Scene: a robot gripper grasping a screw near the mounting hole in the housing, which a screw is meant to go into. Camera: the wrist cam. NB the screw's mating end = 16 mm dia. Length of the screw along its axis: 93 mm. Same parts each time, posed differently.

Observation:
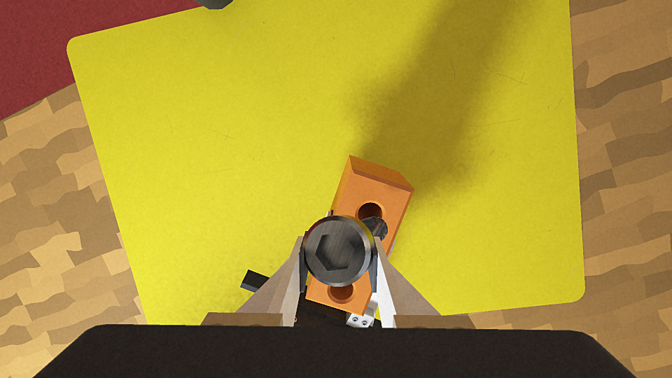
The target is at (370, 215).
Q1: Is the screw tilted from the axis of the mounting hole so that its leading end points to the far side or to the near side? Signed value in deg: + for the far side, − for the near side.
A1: 18.4

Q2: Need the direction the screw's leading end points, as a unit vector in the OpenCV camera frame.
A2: [0.26, 0.03, 0.97]

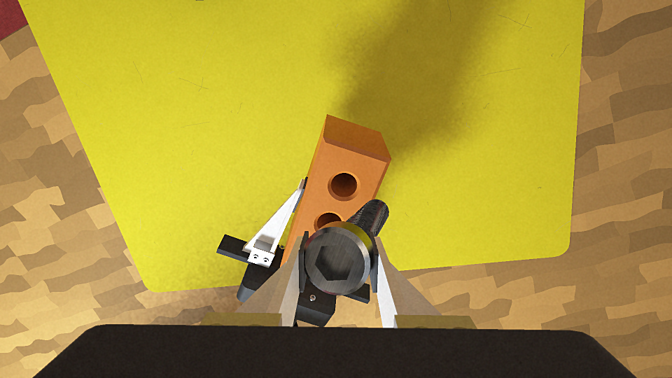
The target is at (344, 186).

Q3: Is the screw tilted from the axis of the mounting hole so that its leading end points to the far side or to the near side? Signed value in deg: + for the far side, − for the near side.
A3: 17.9

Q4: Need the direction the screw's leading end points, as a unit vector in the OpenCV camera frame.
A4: [0.27, -0.13, 0.95]

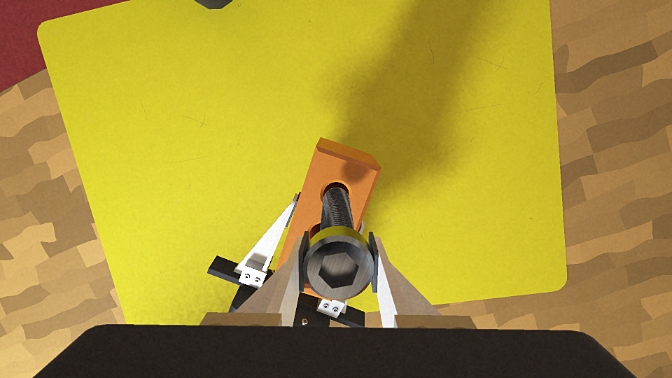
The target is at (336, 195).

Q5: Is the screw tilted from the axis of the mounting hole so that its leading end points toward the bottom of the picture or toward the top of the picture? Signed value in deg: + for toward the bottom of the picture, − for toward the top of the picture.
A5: 0.0

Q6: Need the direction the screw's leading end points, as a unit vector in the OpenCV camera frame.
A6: [-0.01, -0.23, 0.97]
